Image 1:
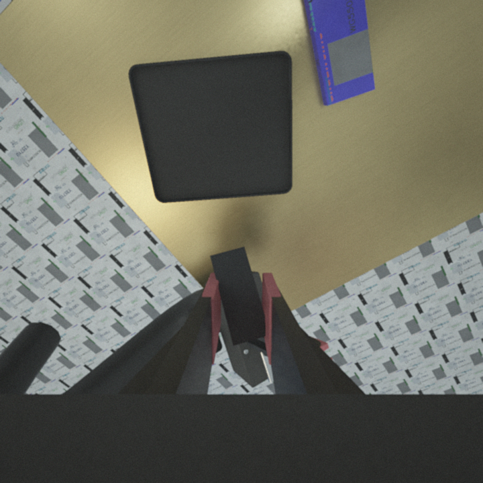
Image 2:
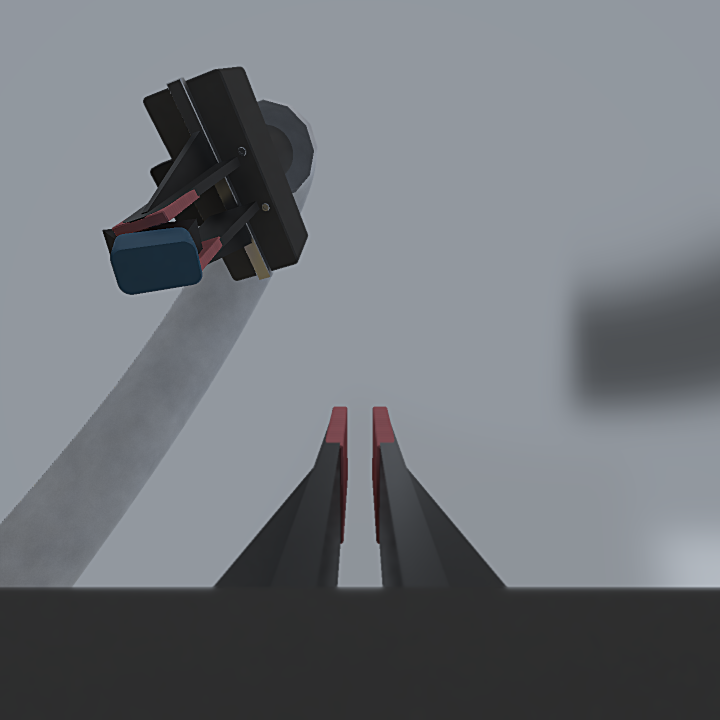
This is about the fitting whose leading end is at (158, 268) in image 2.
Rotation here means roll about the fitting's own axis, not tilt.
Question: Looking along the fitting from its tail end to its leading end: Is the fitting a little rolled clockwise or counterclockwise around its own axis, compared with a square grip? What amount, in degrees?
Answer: 16° counterclockwise
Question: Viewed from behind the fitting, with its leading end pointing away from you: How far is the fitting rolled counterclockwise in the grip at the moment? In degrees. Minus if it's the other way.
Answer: 16
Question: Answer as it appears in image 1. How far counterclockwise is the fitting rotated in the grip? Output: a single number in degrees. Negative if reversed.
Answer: 16
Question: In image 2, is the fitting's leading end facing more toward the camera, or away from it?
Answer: Toward
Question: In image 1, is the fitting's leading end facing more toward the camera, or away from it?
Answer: Away
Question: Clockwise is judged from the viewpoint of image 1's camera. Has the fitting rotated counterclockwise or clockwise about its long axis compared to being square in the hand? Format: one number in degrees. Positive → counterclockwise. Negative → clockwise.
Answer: 16
